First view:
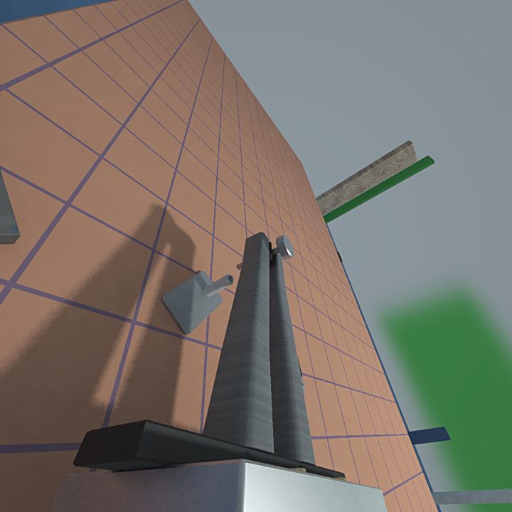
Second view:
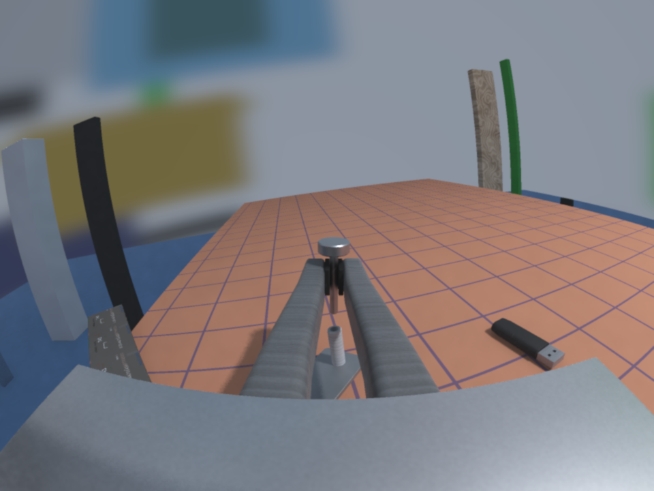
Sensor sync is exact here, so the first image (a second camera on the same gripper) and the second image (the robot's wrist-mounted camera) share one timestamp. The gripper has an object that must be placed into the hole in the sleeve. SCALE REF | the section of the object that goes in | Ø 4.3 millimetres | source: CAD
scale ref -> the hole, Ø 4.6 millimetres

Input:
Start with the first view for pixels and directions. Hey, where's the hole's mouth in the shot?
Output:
(230, 278)
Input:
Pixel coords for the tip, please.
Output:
(237, 267)
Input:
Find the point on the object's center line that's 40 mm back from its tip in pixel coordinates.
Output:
(288, 245)
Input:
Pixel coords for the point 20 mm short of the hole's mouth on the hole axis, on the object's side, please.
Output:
(253, 266)
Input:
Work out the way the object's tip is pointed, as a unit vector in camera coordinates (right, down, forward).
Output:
[-0.86, 0.37, 0.35]
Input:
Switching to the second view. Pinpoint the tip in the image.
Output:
(333, 313)
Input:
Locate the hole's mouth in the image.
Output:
(334, 329)
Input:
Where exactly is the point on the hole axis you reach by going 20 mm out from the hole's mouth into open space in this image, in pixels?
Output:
(329, 295)
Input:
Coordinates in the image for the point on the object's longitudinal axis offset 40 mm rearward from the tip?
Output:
(333, 241)
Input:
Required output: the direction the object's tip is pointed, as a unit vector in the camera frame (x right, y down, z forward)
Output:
[0.00, 0.96, 0.28]
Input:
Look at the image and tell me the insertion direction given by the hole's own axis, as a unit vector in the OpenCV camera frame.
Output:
[0.12, 0.96, 0.27]
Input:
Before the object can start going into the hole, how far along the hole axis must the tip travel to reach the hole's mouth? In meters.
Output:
0.005 m
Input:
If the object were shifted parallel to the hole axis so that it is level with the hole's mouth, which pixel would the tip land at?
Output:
(334, 321)
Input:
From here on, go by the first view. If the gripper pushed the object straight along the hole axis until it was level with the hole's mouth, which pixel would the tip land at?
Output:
(232, 270)
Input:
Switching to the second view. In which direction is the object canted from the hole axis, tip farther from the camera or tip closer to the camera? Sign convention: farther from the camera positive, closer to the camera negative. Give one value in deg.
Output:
+1.2
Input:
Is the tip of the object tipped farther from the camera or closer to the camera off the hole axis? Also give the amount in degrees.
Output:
farther, 1.2°
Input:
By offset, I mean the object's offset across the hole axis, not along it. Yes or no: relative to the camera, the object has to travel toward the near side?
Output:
Yes
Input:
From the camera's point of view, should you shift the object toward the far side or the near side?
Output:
The near side
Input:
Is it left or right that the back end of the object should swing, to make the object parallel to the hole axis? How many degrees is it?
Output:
left, 6.7°
